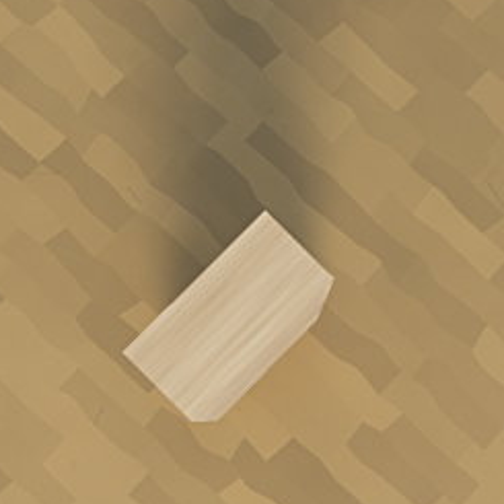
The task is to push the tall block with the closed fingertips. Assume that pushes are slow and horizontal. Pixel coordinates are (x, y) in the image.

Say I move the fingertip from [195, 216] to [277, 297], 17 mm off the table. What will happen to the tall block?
It slides, and turns clockwise by about 40° (seen from above).
